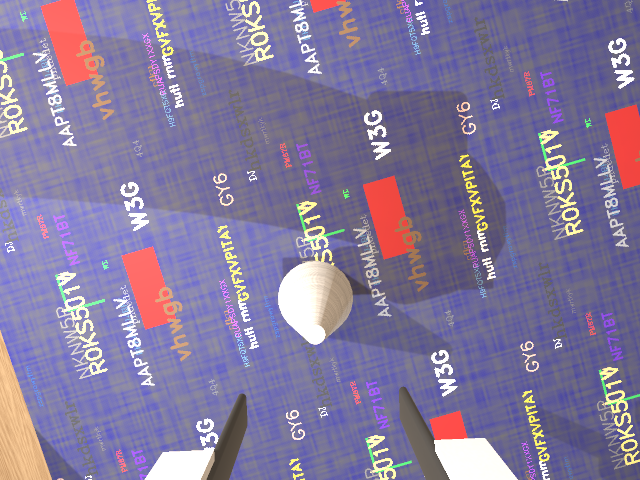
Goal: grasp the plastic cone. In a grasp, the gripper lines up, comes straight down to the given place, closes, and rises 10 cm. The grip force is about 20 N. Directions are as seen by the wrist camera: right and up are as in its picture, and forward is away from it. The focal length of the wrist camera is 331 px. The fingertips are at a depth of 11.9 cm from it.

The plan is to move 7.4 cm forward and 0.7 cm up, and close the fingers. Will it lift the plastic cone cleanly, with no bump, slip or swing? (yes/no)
yes

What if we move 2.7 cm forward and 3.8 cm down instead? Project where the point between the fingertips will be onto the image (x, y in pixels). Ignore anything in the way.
(322, 463)

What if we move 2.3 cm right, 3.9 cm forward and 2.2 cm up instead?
(371, 321)

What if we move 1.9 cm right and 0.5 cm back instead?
(377, 415)

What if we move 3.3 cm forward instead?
(322, 371)

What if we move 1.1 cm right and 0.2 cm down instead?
(353, 414)

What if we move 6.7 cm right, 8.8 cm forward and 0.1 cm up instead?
(429, 334)

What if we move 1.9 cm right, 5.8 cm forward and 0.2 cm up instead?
(358, 349)
